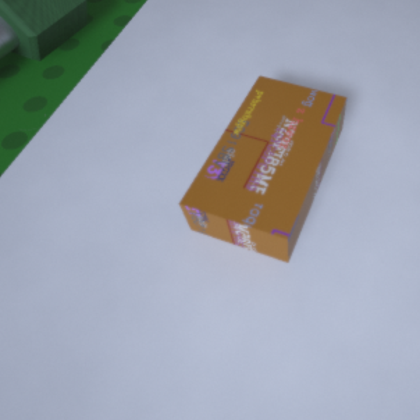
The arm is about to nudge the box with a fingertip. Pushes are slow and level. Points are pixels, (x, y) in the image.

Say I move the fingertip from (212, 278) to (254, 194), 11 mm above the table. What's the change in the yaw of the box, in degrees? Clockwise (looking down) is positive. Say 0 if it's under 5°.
0
